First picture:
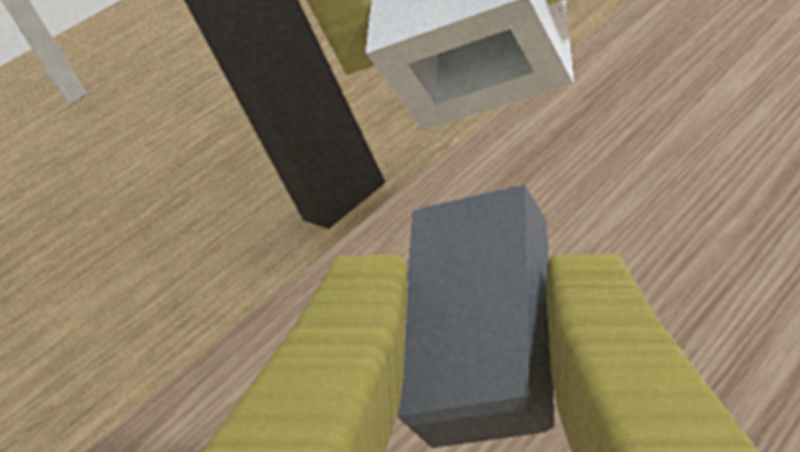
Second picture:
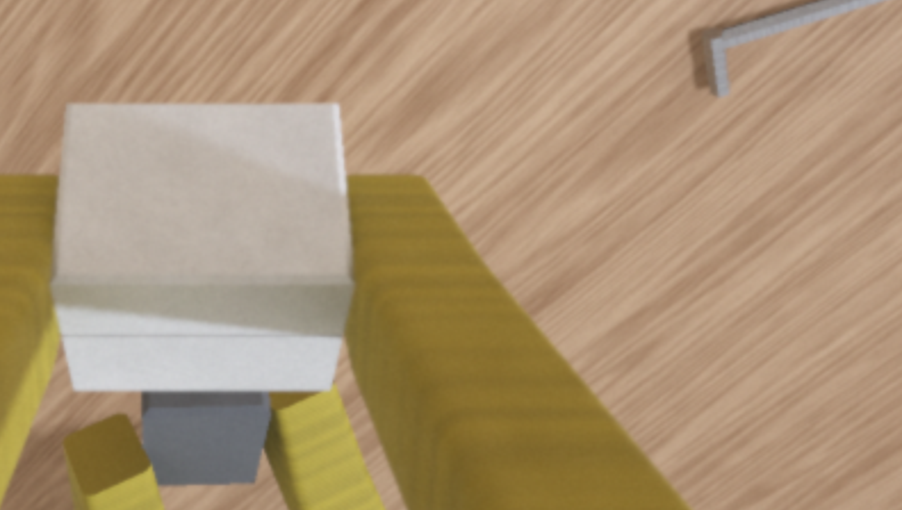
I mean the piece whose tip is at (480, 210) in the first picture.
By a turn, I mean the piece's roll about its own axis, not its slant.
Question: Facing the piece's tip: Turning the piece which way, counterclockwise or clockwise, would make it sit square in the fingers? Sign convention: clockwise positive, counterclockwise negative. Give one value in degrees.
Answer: -22

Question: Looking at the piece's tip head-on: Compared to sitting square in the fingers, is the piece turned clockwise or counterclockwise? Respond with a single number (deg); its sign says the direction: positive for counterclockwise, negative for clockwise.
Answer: -22

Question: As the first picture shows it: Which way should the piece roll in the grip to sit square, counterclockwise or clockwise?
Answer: clockwise

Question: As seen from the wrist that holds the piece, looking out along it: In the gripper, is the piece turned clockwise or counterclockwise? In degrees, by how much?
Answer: counterclockwise, 22°
